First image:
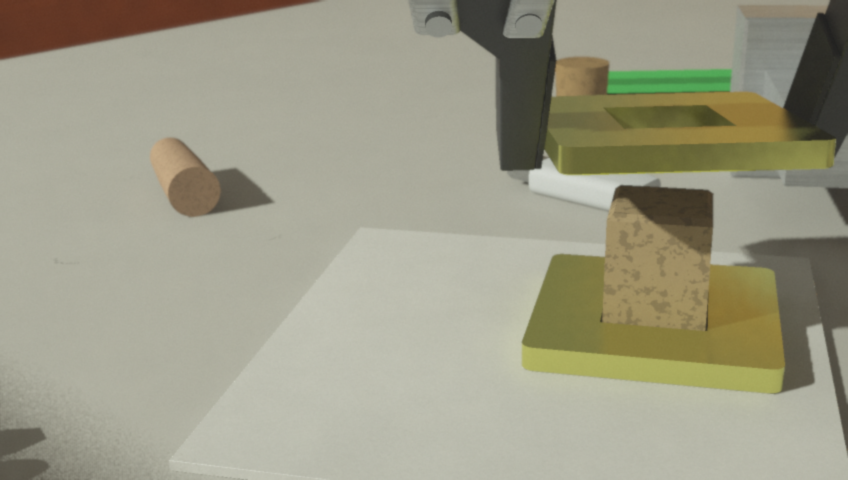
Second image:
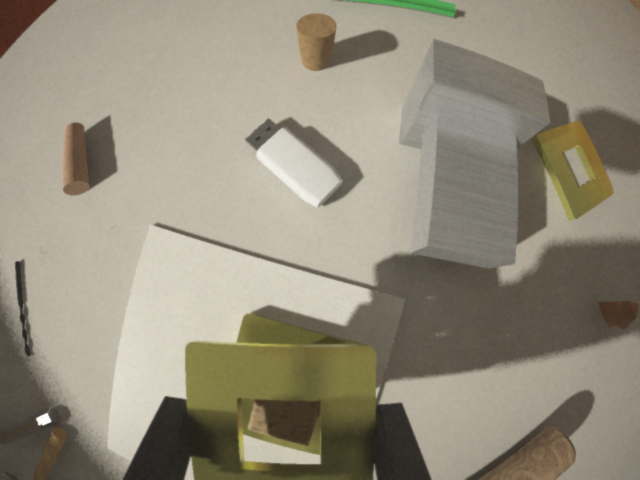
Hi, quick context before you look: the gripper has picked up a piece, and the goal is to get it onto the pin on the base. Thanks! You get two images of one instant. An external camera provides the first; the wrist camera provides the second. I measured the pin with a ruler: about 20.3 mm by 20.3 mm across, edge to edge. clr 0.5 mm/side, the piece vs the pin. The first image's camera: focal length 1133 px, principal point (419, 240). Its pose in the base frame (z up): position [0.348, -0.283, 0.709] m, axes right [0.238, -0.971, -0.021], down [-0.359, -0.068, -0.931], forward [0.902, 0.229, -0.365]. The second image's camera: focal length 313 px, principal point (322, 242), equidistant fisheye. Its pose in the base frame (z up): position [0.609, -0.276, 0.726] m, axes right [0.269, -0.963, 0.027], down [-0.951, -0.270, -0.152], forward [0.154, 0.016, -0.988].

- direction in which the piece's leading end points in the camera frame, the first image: [0.02, 0.95, 0.30]
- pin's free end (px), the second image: (285, 413)
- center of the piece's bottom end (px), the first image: (665, 142)
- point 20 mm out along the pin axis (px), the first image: (667, 104)
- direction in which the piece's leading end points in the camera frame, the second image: [-0.03, 0.22, 0.98]

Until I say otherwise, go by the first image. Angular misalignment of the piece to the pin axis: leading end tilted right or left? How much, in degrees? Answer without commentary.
0.8° right

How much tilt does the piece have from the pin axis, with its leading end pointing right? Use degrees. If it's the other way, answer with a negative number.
0.8
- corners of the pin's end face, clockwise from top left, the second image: (264, 380), (320, 395), (305, 443), (251, 428)
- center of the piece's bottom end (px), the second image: (280, 430)
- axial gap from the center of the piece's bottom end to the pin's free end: 12.3 mm
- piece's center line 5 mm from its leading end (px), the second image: (279, 437)
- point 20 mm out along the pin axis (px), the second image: (278, 442)
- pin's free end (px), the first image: (662, 200)

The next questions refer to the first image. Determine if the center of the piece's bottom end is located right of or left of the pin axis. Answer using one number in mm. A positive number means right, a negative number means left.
0.0
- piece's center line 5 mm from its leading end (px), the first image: (666, 117)
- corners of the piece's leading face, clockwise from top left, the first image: (525, 120), (751, 115), (837, 168), (559, 176)
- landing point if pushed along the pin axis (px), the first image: (662, 201)
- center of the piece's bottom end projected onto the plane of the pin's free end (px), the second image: (284, 414)

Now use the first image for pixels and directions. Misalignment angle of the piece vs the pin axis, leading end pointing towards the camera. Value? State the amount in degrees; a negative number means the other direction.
3.9

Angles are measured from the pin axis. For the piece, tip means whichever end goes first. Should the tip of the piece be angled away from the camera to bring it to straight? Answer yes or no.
yes

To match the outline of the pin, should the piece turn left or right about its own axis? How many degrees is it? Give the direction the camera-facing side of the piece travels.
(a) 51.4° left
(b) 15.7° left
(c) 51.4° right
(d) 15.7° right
b

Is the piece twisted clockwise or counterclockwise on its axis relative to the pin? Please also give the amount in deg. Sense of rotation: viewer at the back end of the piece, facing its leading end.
15.7° counterclockwise
